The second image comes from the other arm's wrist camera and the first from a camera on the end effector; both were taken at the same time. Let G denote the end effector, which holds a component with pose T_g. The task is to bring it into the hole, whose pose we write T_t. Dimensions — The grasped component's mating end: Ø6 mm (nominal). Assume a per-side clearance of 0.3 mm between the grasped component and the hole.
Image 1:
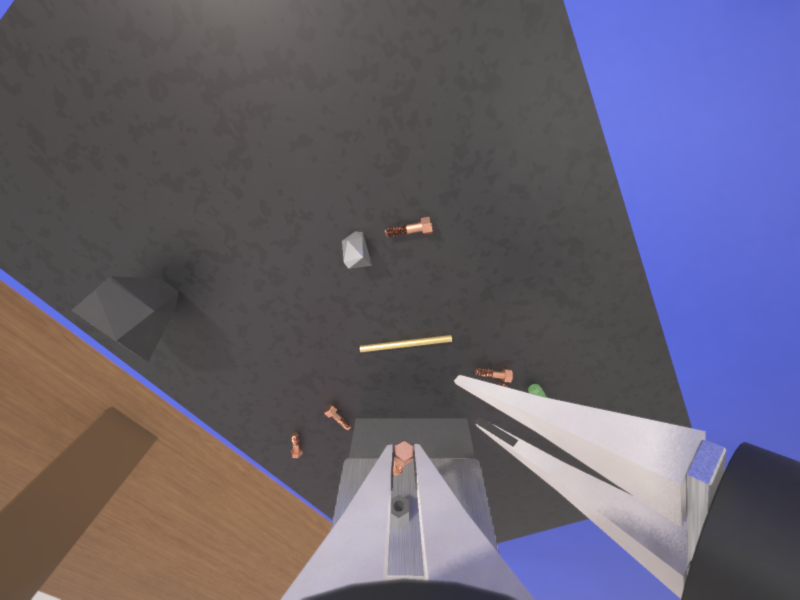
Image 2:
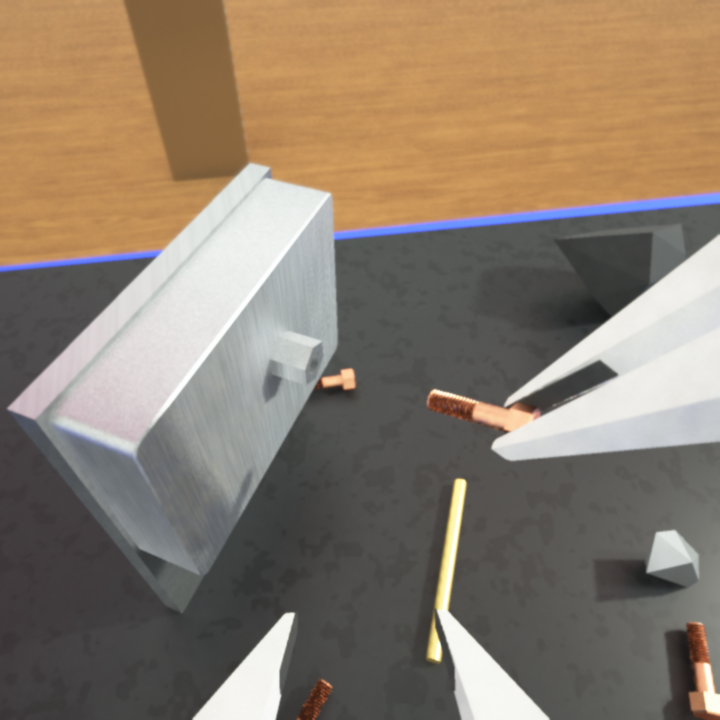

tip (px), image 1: [396, 469]
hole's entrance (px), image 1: [398, 505]
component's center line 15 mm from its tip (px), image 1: [400, 460]
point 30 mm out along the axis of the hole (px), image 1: [397, 476]
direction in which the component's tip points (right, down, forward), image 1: [-0.13, 0.70, 0.71]
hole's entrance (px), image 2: [314, 363]
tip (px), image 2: [432, 399]
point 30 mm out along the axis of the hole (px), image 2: [411, 393]
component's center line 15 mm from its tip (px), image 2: [482, 413]
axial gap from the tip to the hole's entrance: 36.0 mm
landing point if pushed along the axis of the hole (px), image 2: [314, 362]
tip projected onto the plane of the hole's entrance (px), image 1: [398, 506]
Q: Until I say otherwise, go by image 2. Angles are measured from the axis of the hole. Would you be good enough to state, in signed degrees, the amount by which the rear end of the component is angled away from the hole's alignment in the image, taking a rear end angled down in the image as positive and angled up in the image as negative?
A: -1.7°
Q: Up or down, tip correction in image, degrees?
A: Up 1.7°
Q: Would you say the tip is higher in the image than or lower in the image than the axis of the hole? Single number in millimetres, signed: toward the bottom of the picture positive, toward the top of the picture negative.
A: -0.1
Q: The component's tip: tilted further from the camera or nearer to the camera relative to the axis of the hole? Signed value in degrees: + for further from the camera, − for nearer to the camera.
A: 18.6
